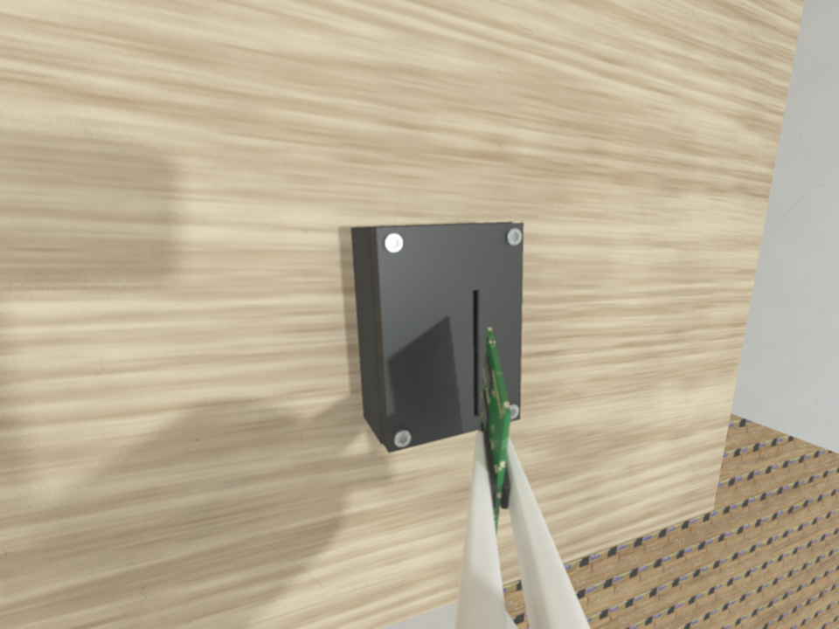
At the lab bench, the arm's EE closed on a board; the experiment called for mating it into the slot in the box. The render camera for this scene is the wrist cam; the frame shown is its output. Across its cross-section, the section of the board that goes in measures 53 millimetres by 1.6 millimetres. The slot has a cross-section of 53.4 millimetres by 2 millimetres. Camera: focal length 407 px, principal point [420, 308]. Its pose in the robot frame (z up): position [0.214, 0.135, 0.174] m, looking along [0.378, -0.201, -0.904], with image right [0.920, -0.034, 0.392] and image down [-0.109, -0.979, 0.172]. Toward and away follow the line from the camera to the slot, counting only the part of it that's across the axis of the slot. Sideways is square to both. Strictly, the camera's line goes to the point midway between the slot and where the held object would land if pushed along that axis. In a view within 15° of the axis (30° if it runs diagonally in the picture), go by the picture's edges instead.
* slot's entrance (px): [476, 355]
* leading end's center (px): [483, 390]
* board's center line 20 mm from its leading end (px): [489, 429]
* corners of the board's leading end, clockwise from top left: [486, 328], [491, 328], [481, 443], [477, 443]
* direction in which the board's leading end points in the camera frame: [0.04, -0.44, 0.89]
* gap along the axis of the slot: 18 mm
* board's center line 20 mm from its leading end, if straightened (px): [517, 412]
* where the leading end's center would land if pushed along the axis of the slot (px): [459, 374]
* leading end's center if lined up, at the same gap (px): [501, 369]

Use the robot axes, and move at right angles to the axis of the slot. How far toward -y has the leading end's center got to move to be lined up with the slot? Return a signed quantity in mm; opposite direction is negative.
-7

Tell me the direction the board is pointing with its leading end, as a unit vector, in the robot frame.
[0.43, 0.25, -0.87]

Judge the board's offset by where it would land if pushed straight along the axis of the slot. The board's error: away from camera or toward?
Toward the camera.

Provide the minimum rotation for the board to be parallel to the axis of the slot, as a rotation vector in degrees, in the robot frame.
[-15, 26, 0]

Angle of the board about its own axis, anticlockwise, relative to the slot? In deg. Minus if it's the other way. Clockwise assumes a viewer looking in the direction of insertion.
1

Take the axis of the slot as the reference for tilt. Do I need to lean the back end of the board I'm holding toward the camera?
No.

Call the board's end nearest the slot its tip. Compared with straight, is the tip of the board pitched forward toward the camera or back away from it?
The tip is pitched back away from the camera.

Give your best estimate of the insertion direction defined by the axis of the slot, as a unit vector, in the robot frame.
[0.00, 0.00, -1.00]

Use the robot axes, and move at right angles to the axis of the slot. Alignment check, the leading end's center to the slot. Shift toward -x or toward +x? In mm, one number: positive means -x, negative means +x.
-8
